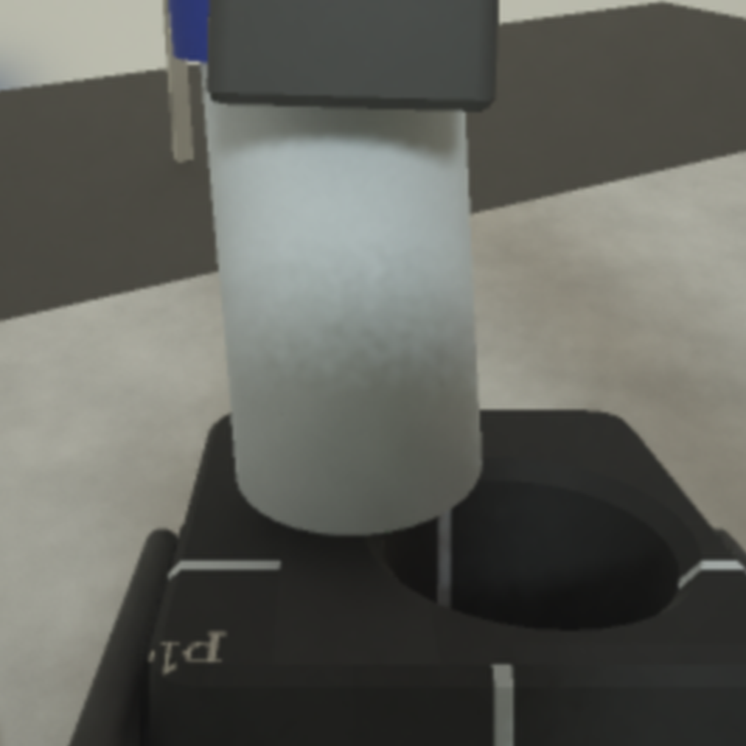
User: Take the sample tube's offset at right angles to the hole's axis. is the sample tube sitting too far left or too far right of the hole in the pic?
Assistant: too far left
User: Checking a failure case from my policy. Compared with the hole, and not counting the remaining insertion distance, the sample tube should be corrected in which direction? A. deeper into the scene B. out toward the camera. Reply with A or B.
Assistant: B
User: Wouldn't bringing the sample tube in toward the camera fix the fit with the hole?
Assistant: Yes
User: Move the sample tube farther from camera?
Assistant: No
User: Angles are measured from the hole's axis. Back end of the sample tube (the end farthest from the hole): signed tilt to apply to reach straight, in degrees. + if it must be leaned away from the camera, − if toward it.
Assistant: 6°
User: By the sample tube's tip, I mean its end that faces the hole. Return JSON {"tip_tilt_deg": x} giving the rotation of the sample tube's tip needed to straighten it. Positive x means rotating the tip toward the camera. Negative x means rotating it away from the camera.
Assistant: {"tip_tilt_deg": 6}
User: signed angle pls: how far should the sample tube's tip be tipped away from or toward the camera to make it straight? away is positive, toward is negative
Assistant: -6°
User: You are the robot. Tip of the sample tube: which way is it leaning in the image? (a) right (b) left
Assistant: a
